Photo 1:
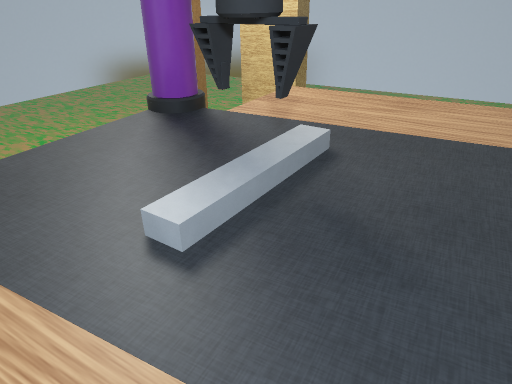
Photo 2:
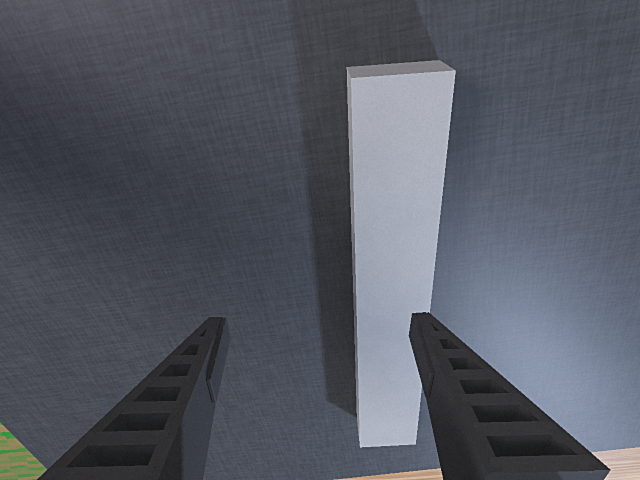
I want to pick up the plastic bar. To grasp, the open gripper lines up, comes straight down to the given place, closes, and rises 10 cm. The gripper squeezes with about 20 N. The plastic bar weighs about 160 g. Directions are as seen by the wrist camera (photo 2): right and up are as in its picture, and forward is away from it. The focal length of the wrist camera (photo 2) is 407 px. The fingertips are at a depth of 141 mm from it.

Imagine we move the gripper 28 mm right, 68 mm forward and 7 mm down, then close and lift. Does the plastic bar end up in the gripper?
Yes.

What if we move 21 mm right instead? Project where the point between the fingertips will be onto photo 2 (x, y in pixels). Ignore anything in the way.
[380, 326]

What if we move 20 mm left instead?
[262, 326]

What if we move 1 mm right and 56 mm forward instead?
[321, 301]

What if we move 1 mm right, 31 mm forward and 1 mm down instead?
[321, 313]

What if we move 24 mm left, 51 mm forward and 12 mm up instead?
[269, 277]

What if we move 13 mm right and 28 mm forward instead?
[351, 311]

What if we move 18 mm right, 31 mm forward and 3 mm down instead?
[361, 317]

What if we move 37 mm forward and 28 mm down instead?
[319, 372]
